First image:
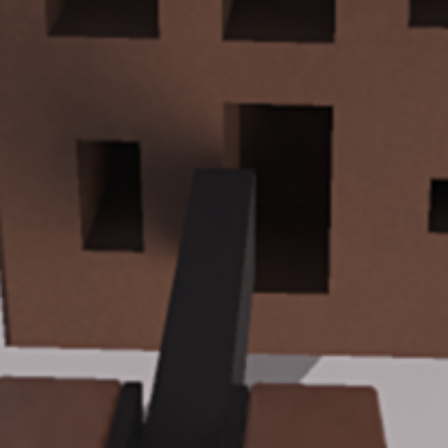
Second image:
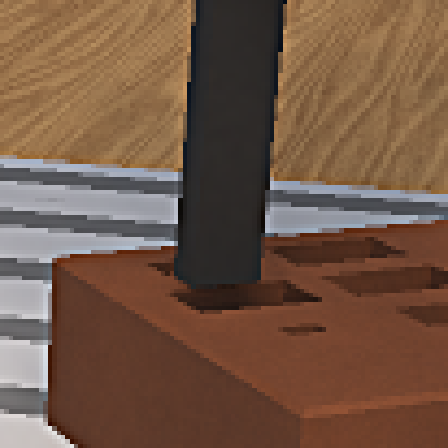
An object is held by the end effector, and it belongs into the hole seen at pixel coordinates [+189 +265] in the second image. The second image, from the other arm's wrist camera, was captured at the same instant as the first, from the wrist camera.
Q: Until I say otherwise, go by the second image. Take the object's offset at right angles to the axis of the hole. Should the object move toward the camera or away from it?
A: away
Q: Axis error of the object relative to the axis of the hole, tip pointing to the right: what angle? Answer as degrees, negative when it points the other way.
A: -1
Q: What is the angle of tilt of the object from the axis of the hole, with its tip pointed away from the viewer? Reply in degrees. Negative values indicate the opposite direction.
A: 1
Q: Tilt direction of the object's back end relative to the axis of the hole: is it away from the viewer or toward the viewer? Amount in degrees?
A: 1 degree toward
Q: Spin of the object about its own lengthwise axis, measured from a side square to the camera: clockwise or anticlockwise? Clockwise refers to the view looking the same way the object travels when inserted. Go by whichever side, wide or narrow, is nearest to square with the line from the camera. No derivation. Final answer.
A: Anticlockwise
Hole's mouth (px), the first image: (110, 197)
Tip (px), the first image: (225, 222)
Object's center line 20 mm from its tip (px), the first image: (214, 299)
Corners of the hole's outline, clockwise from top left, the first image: (75, 139), (140, 141), (144, 252), (81, 251)
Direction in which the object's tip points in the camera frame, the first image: [0.00, -0.52, 0.86]
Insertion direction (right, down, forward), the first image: [0.01, -0.52, 0.86]
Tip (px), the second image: (216, 278)
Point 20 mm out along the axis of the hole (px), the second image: (198, 138)
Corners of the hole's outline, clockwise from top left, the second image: (145, 263), (213, 257), (233, 268), (165, 274)
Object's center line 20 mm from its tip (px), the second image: (227, 147)
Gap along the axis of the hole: 1.4 mm
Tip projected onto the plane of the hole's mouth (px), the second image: (216, 287)
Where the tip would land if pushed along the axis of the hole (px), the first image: (226, 217)
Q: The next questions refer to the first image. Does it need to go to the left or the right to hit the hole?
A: left
